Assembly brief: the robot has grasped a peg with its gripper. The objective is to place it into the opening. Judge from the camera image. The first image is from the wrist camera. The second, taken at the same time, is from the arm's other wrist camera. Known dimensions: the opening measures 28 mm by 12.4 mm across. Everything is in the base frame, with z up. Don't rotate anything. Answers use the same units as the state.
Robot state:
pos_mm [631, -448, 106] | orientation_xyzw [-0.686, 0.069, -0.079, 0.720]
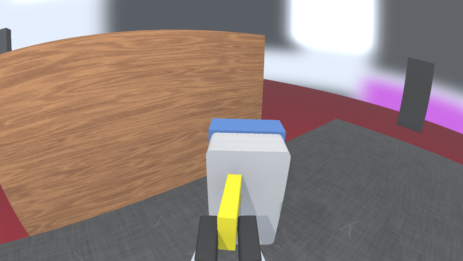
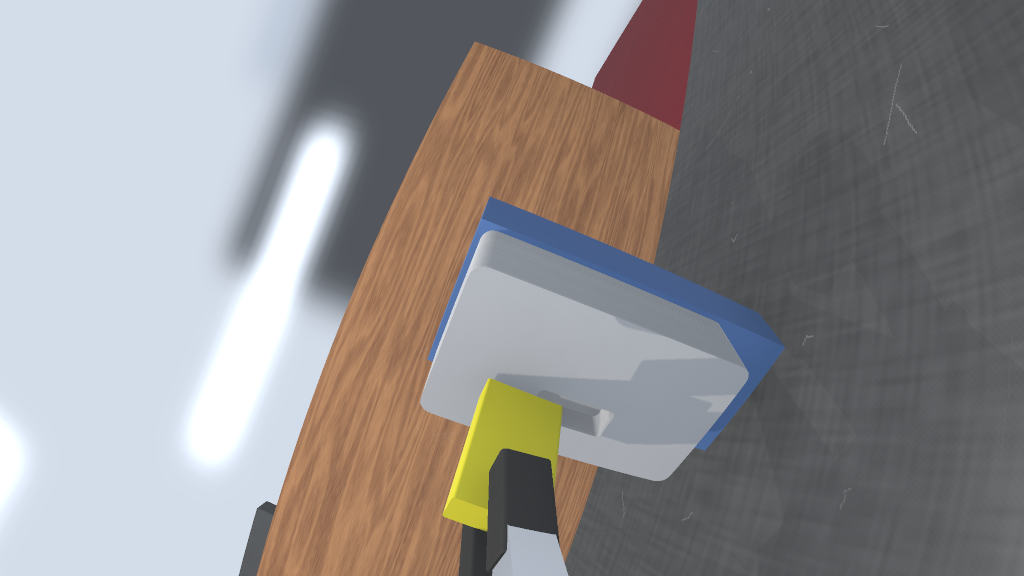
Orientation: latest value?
[-0.686, 0.069, -0.079, 0.720]
